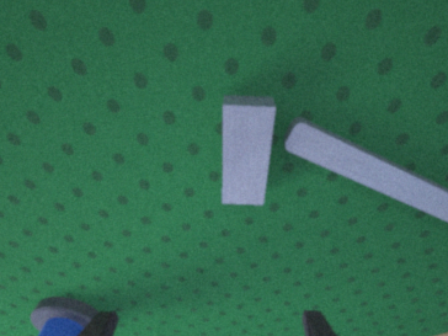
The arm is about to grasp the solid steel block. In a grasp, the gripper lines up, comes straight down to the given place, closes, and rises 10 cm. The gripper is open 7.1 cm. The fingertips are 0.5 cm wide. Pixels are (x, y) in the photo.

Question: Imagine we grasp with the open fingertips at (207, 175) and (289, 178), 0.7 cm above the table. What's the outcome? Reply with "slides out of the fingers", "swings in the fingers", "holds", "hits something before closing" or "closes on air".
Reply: holds
